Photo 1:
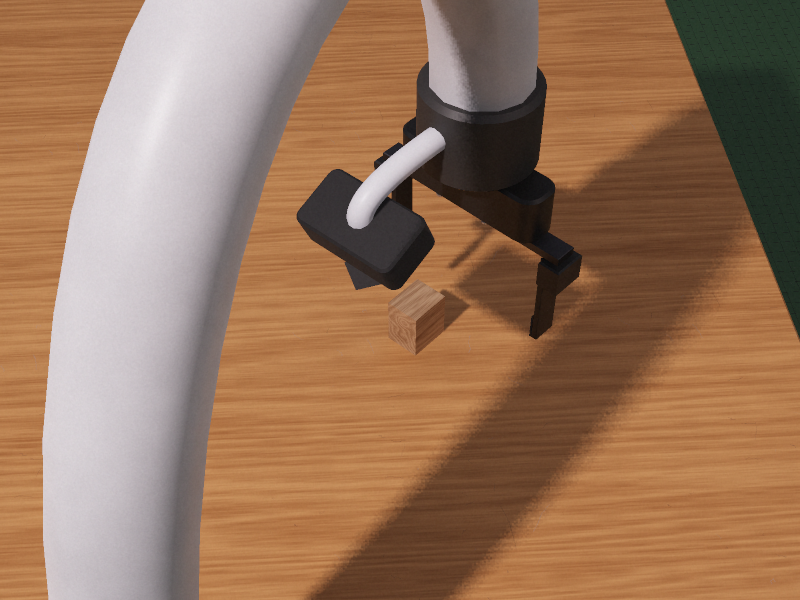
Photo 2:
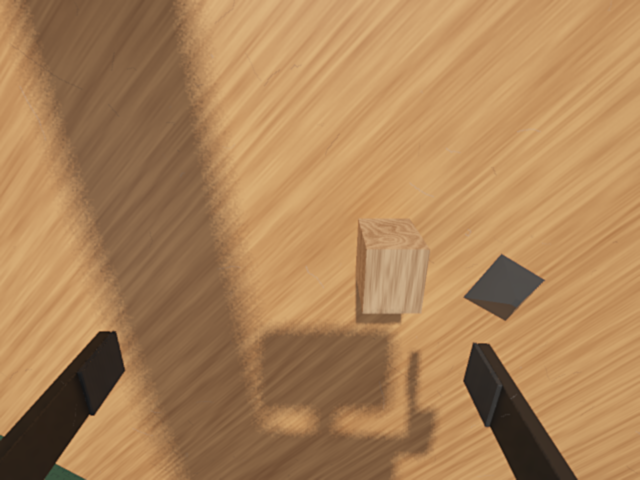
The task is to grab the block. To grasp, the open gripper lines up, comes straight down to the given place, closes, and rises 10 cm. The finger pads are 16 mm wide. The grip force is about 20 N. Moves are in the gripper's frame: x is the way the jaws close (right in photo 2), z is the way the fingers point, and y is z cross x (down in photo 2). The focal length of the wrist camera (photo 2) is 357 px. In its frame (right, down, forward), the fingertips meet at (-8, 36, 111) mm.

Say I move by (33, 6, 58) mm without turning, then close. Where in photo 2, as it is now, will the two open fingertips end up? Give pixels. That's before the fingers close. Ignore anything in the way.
(260, 278) and (488, 286)

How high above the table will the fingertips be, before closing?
11 mm

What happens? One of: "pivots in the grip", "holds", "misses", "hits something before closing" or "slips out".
holds

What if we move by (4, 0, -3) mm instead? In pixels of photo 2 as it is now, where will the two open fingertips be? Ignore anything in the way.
(130, 358) and (485, 369)

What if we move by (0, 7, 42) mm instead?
(175, 296) and (426, 304)

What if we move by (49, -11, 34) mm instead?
(290, 272) and (566, 281)

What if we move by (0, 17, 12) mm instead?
(147, 365) and (445, 374)
